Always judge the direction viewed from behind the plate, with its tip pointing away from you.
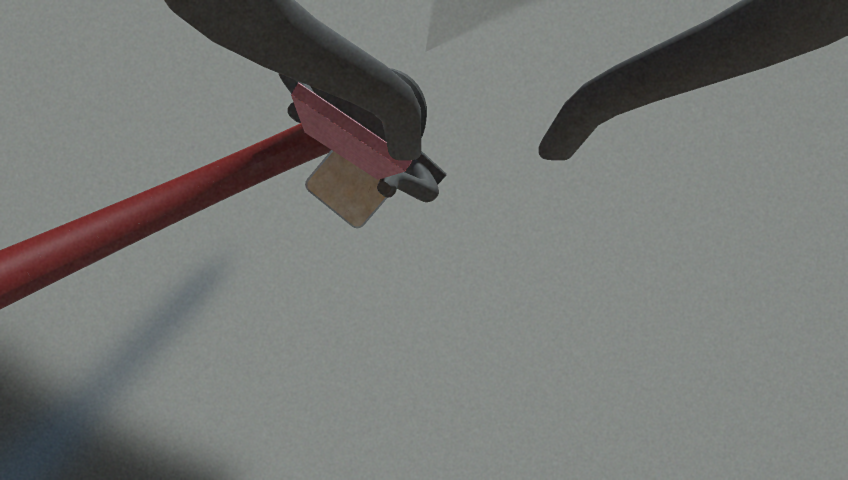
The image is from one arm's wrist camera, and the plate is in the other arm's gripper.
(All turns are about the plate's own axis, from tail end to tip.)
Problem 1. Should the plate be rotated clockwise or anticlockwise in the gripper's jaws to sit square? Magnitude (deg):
anticlockwise, 8 degrees
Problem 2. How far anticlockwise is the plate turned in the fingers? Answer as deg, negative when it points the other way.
-8
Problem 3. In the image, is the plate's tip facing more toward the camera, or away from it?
toward
